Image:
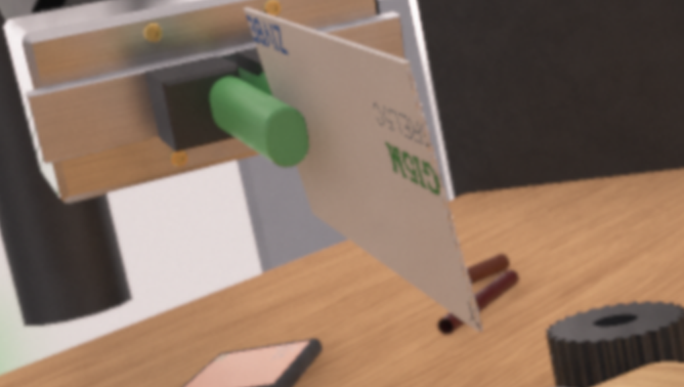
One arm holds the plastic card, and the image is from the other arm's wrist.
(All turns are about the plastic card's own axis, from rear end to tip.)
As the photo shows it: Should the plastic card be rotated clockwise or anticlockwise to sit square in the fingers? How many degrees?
9 degrees clockwise
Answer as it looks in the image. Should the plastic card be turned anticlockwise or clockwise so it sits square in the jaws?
clockwise
